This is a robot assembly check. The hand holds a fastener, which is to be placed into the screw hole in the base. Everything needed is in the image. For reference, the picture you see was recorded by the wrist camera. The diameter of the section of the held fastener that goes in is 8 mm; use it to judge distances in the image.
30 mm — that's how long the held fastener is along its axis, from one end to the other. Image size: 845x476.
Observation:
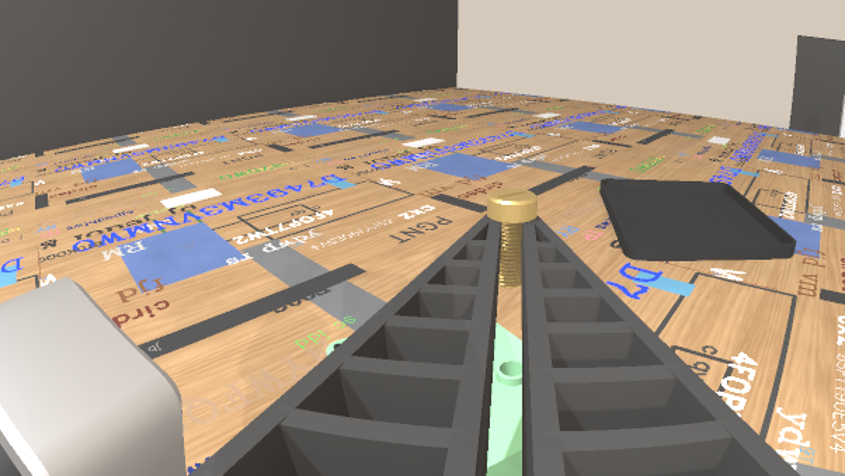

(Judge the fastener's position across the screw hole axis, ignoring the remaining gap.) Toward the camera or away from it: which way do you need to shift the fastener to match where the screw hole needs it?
Away
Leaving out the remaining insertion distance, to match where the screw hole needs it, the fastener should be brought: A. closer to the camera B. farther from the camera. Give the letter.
B
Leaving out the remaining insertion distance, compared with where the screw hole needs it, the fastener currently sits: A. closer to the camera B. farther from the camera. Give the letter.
A
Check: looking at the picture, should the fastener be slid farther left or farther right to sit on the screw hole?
Farther right
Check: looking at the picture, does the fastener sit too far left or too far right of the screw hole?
Too far left
